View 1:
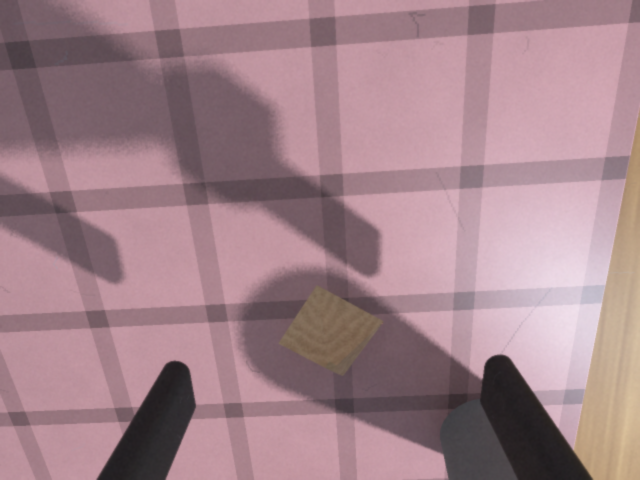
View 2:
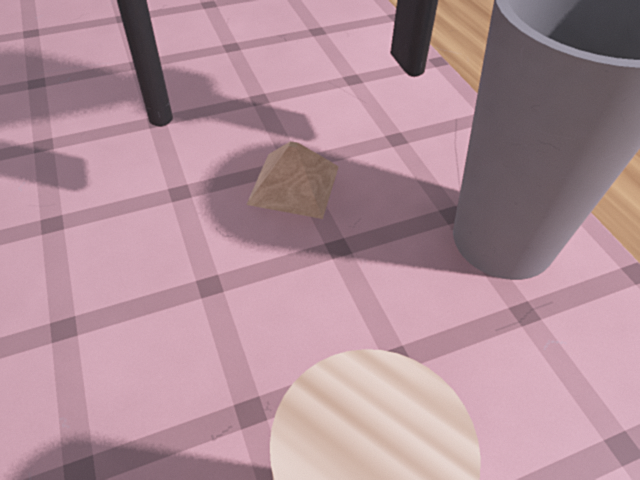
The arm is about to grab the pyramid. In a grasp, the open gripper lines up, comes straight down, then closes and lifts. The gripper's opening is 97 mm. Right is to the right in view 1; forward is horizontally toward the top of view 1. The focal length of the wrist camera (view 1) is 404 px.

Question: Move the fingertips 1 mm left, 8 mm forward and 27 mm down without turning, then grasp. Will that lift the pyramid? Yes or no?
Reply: No

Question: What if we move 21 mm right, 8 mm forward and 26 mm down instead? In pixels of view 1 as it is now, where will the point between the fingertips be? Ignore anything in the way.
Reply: (388, 321)

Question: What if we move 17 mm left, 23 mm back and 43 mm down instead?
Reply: (296, 359)

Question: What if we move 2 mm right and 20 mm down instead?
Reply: (340, 348)

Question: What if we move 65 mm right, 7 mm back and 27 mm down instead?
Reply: (494, 353)

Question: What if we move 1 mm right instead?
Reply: (338, 382)

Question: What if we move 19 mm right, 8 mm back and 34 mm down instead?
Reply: (379, 344)

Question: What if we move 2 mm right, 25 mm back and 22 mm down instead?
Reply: (338, 396)

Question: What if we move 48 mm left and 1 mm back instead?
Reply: (195, 382)
